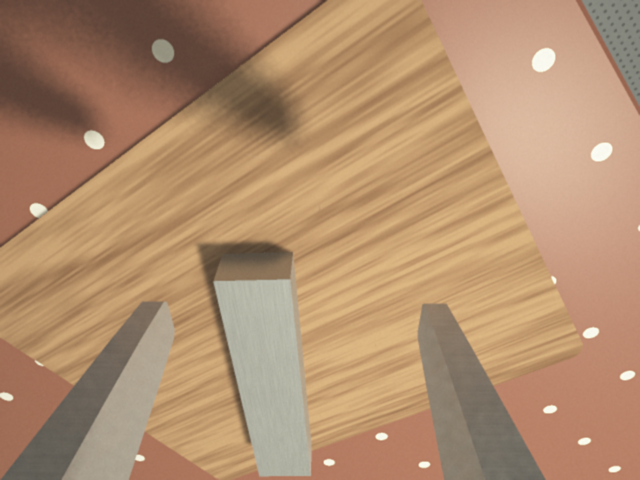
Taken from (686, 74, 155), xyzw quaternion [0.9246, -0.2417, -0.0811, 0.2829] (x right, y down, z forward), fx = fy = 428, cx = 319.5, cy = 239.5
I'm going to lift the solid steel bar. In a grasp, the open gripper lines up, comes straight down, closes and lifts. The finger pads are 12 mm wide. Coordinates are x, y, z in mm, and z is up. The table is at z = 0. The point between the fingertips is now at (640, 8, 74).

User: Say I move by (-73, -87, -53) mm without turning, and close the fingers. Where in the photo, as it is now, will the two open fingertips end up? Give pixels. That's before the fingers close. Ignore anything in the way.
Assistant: (204, 400) and (332, 402)

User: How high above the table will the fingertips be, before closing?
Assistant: 21 mm

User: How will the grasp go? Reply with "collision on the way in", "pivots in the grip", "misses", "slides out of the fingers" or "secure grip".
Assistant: misses

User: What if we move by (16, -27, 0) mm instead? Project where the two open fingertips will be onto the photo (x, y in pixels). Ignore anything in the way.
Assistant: (277, 357) and (509, 359)

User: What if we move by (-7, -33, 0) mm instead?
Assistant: (224, 392) and (439, 394)
